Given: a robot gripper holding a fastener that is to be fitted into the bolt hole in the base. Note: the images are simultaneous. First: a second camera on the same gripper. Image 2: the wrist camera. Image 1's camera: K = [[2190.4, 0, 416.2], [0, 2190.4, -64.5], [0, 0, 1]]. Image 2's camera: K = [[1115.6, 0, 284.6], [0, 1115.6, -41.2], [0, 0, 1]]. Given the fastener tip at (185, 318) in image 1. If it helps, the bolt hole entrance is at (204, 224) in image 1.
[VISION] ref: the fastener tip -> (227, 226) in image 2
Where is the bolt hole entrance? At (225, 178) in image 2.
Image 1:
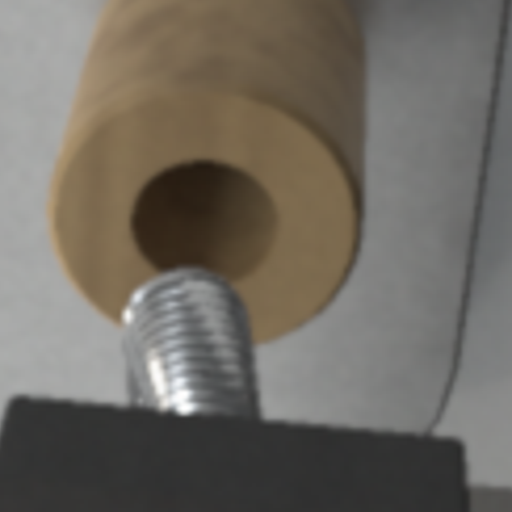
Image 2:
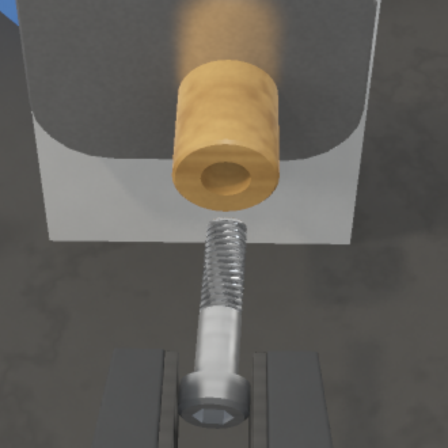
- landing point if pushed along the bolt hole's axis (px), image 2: (228, 177)
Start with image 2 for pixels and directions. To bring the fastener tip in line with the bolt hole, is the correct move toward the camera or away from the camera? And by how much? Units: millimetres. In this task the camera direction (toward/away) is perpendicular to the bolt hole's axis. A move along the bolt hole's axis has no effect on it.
0.2 mm away
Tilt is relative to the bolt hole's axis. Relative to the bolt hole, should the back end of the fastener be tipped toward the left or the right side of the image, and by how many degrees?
Toward the right side, 2.4 degrees
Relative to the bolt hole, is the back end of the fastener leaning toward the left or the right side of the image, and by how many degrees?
Toward the left side, 2.4 degrees
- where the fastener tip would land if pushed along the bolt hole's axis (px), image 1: (201, 217)
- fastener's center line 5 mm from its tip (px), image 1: (193, 399)
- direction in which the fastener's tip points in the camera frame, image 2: [0.03, -0.73, 0.69]
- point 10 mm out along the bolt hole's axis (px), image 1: (184, 361)
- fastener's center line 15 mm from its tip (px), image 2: (218, 347)
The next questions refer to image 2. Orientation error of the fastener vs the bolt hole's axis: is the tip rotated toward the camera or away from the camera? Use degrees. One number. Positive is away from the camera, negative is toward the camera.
-8.7
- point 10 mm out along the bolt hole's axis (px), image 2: (223, 243)
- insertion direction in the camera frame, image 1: [-0.01, -0.40, 0.91]
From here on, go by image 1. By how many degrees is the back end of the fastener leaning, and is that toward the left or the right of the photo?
8.8°, toward the right.
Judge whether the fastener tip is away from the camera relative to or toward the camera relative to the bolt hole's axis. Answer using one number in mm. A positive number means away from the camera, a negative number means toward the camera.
-0.3
